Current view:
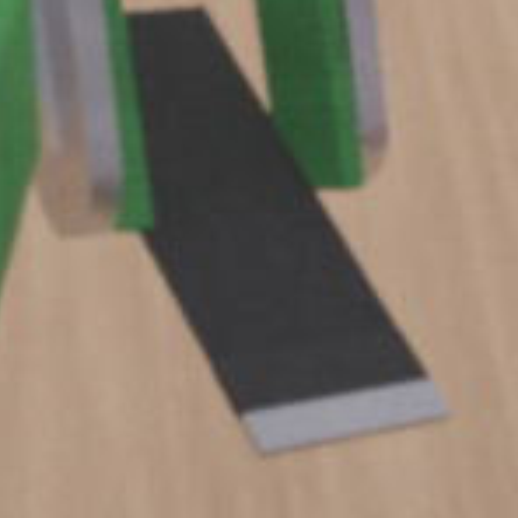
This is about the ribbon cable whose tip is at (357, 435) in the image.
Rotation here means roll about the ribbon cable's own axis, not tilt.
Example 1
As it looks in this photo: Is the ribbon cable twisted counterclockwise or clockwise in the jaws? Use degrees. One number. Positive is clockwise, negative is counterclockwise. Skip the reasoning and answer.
5
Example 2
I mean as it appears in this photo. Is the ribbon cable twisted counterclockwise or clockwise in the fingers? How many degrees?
5° clockwise
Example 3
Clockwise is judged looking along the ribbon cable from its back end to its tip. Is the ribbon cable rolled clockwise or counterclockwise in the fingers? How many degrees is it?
5° counterclockwise
